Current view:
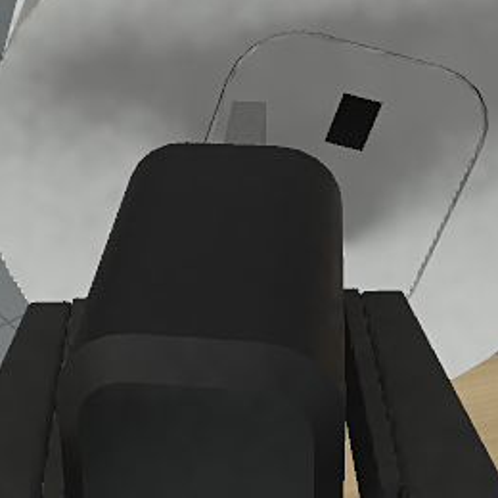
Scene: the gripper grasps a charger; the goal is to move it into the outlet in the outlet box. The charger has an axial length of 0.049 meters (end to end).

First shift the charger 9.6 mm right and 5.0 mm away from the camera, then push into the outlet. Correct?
No. Swing the charger's rear end 7° right and 4° away from the camera, pivoting on its leading end. Twist it 19° clockwise, as seen from its rear end. Then make that move, and guide it straight in.

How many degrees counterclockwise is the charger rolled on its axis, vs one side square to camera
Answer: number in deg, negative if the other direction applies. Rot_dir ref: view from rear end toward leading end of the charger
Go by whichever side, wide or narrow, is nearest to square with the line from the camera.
8

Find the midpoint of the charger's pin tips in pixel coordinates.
(250, 201)

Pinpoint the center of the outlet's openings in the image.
(324, 191)

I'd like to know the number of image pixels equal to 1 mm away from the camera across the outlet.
6.3

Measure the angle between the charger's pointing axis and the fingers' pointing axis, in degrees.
8°

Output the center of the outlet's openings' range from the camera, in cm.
13.3 cm

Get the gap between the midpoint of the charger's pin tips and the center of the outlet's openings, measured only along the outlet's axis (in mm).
6.7 mm

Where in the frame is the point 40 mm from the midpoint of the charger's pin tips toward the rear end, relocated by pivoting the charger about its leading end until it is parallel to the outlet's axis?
(276, 493)

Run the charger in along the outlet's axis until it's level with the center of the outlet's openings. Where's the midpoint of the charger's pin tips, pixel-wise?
(247, 169)
